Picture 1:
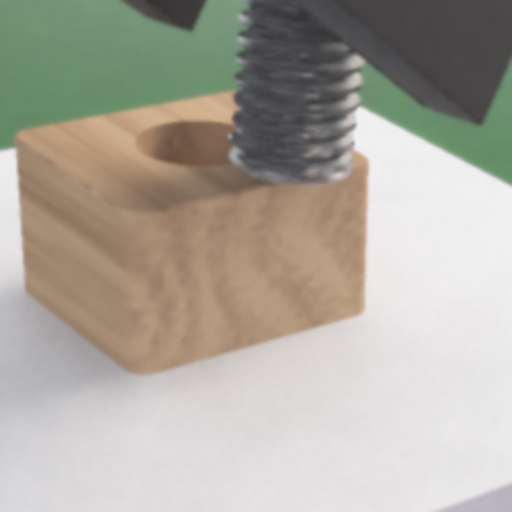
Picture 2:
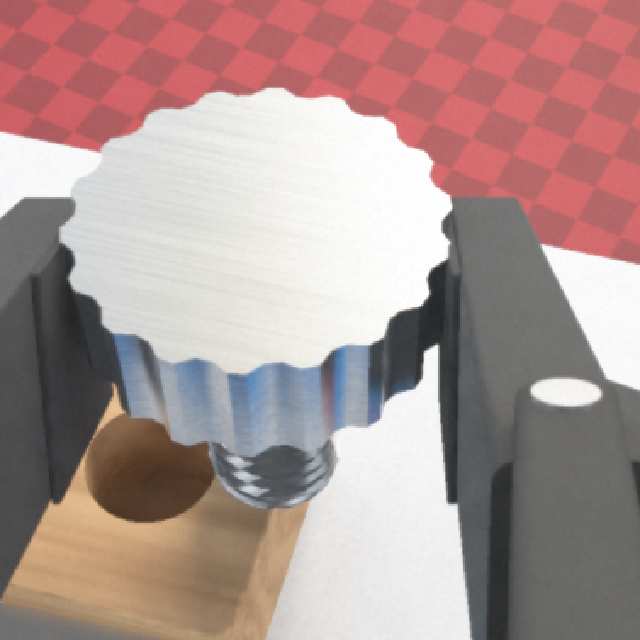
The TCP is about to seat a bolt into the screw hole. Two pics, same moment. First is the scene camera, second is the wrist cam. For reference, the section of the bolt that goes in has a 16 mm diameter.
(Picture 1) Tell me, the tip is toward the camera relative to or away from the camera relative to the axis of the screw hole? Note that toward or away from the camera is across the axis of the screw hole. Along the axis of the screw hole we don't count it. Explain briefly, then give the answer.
Picture 1: tip at (289, 166), screw hole at (199, 142)
Picture 2: tip at (275, 457), screw hole at (151, 462)
Let g be the gap along the axis, d the offset away from picture 1's camera, and s the offset to the right in picture 1
s ≈ 11.4 mm
In picture 1 it looks -2.8 mm out along the axis: 0.93 g + 0.36 d - 0.01 s = -2.8
In picture 2 it looks -4.2 mm out along the axis: 0.48 g + 0.81 d + 0.33 s = -4.2
Solving: g = 1.2 mm, d = -10.5 mm
=> toward
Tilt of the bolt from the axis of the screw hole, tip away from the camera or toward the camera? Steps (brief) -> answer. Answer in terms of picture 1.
Tip at (289, 166)
10 mm back along its center line: (297, 89)
If it were straight, that would be at (290, 90)
The difference has a component of 1.6 px away from the camera
At about 2.76 px/mm, that's 1.6 / 2.76 = 0.6 mm
Its rear end leans asin(0.6 / 10) = 3° that way, so its tip points toward the camera
=> toward
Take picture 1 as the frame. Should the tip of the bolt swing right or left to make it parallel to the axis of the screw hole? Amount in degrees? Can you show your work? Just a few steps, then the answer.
Tip at (289, 166)
10 mm back along its center line: (297, 89)
If it were straight, that would be at (290, 90)
The difference has a component of 7.0 px right
At about 8.16 px/mm, that's 7.0 / 8.16 = 0.9 mm
Its rear end leans asin(0.9 / 10) = 5° that way, so its tip points left
=> right, 5 deg
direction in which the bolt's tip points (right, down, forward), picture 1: [-0.16, 0.90, 0.41]
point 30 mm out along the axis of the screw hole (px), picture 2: (109, 330)
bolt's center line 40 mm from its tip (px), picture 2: (259, 236)
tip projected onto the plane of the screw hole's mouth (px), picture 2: (276, 461)
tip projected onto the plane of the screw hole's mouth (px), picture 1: (289, 174)
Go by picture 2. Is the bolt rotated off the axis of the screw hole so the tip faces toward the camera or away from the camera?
toward
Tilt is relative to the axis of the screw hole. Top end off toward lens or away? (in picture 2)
away
